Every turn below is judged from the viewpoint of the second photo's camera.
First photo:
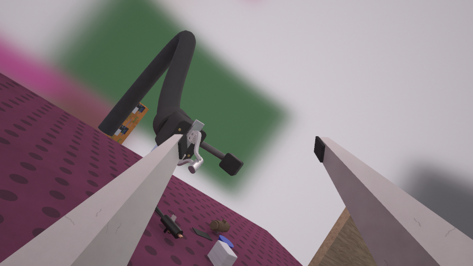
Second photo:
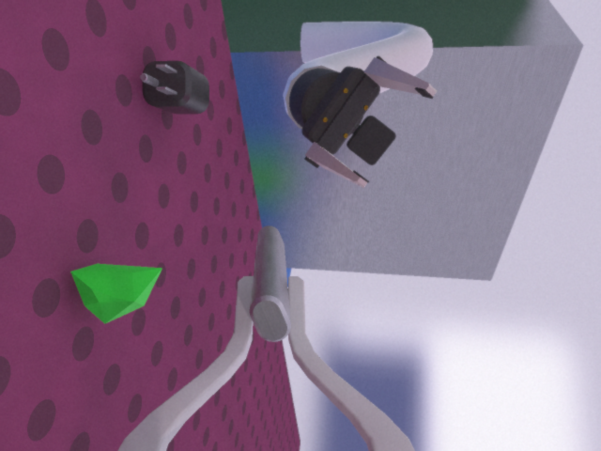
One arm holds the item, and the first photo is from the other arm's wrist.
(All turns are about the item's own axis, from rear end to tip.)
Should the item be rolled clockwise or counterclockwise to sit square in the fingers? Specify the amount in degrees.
clockwise, 21 degrees

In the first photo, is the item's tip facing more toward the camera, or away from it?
toward
